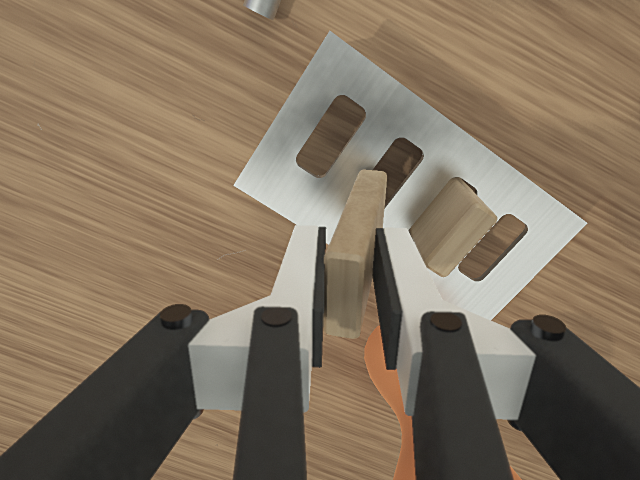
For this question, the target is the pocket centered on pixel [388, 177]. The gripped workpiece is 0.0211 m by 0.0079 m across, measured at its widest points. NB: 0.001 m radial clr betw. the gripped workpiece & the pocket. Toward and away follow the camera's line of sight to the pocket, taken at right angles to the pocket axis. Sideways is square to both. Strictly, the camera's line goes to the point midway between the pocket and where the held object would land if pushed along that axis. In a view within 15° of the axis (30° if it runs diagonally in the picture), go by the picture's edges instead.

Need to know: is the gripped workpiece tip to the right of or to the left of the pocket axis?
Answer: Left

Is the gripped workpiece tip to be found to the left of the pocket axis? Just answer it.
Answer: Yes

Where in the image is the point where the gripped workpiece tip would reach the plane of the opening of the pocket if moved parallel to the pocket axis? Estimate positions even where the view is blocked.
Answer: x=370, y=201

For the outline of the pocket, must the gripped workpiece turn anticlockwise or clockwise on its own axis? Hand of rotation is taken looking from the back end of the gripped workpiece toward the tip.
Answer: Clockwise

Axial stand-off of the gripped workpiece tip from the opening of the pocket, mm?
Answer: 1.7 mm

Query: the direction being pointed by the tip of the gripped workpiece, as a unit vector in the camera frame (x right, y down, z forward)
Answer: [0.22, -0.49, 0.85]

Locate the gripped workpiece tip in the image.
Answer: x=371, y=203

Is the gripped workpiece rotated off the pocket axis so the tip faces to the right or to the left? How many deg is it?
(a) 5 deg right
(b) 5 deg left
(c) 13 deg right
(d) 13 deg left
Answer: c

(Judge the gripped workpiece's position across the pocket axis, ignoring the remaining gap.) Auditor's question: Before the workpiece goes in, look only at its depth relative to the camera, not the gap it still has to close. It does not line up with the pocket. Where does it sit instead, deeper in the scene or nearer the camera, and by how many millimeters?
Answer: Deeper in the scene, 5.1 mm

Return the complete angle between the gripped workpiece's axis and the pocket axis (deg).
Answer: 14
